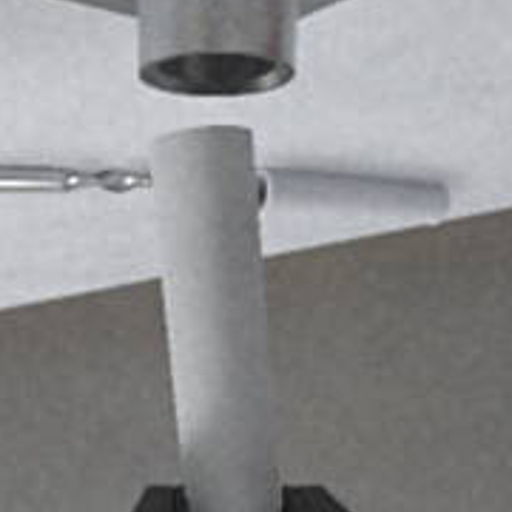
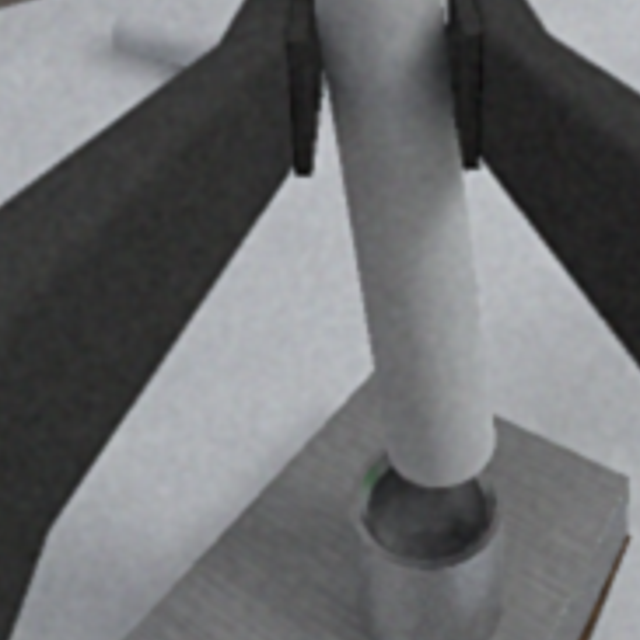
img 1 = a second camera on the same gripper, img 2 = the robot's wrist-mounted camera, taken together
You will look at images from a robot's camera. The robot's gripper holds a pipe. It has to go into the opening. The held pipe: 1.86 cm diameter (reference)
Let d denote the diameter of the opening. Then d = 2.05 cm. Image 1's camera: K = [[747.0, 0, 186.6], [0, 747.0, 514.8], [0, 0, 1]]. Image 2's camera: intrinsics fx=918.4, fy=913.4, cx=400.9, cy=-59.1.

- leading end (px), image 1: x=200, y=139
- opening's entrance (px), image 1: x=216, y=76
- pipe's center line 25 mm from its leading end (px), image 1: x=213, y=286
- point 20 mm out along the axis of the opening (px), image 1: x=215, y=203
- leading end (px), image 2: x=440, y=440
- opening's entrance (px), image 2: x=426, y=497
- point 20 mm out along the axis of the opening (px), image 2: x=425, y=403
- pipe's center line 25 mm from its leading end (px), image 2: x=423, y=321
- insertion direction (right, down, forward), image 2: [0.02, 0.96, 0.28]
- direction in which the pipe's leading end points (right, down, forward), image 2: [0.12, 0.95, 0.30]
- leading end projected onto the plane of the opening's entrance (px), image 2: x=441, y=481
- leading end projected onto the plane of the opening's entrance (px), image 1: x=200, y=81
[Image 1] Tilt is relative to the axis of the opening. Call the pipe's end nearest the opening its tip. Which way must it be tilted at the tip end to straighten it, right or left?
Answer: right
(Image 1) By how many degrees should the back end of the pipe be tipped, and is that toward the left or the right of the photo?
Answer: 6°, toward the left.
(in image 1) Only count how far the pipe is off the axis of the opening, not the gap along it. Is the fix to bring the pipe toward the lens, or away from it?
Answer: Toward the lens, 3 mm.
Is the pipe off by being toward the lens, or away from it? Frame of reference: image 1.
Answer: Away from the lens, 3 mm.
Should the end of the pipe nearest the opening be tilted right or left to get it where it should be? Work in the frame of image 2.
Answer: left
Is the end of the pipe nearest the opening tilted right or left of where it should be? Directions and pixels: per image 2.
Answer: right
